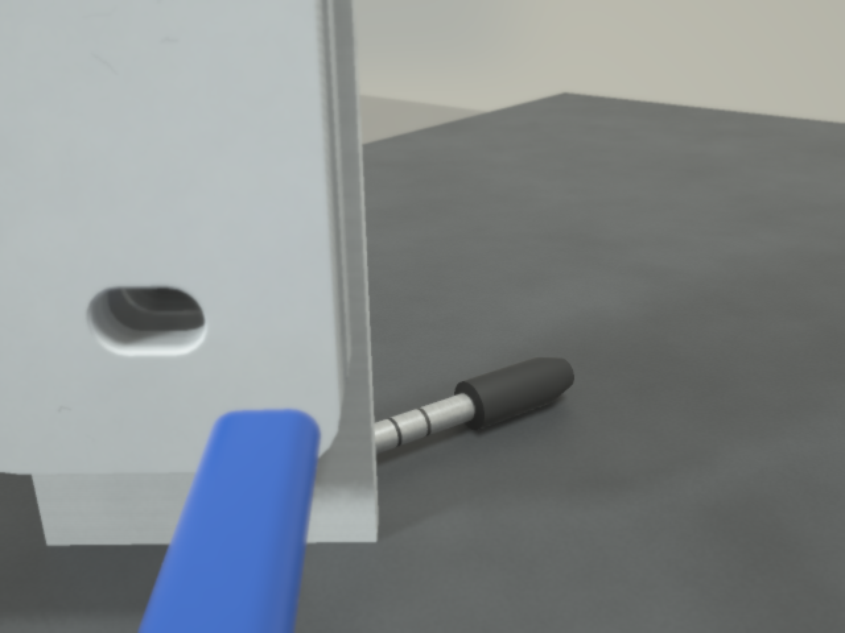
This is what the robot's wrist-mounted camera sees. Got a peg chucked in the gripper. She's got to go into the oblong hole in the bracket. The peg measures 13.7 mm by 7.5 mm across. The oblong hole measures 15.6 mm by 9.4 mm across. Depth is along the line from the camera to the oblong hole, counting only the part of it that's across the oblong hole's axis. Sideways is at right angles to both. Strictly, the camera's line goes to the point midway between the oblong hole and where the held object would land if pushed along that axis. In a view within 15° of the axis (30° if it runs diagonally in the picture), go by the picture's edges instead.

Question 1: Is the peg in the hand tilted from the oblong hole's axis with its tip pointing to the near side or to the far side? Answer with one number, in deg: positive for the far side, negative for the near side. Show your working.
If it were straight, the peg would be seen about 32° from end-on
It's seen about 31° from end-on
Its tail end leans 32 - 31 = 1° to the near side, so its tip points to the far side
Final answer: 1

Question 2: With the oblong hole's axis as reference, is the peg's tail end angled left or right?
Right

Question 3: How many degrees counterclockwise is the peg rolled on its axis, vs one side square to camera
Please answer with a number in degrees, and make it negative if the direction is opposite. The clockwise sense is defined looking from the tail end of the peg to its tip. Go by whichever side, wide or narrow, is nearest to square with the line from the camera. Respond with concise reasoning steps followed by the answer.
Across its tip, its midline runs from [212, 437] to [320, 434]
Square to the camera, that would run from [212, 424] to [318, 447]
So it's rolled about 17° counterclockwise
Final answer: 17

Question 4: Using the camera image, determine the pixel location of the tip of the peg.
[266, 436]

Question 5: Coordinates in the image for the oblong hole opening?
[147, 321]

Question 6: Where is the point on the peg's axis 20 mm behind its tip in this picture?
[242, 531]

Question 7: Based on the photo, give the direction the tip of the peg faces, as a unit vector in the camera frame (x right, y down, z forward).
[-0.03, -0.39, 0.92]

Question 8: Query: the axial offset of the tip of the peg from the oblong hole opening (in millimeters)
15.1

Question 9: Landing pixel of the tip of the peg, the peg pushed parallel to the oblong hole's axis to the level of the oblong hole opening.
[283, 381]

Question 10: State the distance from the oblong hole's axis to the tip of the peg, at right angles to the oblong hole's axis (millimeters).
20.3
